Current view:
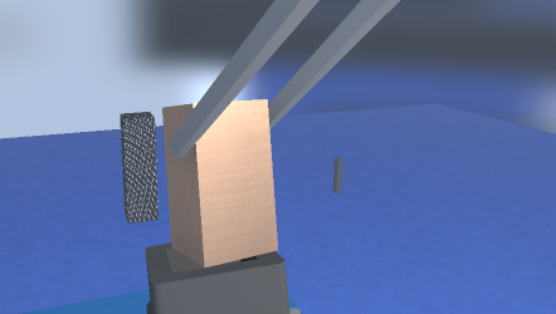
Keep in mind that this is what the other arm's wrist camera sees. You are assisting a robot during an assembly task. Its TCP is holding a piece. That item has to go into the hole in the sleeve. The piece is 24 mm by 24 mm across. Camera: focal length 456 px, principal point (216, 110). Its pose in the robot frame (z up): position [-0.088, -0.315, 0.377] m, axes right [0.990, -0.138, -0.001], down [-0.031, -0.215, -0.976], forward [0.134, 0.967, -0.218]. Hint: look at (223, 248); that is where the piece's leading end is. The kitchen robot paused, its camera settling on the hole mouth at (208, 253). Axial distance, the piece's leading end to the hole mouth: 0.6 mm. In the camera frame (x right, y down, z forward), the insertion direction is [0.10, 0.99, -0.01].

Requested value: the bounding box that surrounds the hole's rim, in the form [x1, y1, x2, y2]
[165, 237, 258, 273]
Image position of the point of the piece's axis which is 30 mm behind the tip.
(216, 150)
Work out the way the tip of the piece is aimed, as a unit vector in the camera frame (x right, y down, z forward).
[0.07, 1.00, -0.01]
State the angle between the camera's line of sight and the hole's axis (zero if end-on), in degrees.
73.2°
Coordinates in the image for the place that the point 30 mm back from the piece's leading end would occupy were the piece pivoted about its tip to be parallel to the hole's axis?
(213, 150)
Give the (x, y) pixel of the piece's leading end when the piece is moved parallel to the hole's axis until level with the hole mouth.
(223, 250)
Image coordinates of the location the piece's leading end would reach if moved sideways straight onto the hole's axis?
(208, 251)
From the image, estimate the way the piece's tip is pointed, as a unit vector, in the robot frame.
[0.04, -0.23, -0.97]
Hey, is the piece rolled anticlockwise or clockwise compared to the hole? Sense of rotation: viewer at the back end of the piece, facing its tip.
anticlockwise
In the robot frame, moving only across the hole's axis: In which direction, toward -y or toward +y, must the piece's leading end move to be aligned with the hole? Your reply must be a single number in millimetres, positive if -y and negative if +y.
+0.8
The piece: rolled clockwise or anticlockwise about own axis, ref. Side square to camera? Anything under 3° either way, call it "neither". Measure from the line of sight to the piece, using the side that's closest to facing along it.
anticlockwise
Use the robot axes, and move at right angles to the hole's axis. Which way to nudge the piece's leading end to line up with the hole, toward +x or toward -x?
-x
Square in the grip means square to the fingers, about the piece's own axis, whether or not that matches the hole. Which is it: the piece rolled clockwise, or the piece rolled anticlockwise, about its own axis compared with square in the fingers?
clockwise
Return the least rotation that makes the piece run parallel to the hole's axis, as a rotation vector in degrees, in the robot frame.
[0, -2, 0]
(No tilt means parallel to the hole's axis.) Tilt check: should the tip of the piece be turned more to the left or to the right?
right
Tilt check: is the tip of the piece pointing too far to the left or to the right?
left
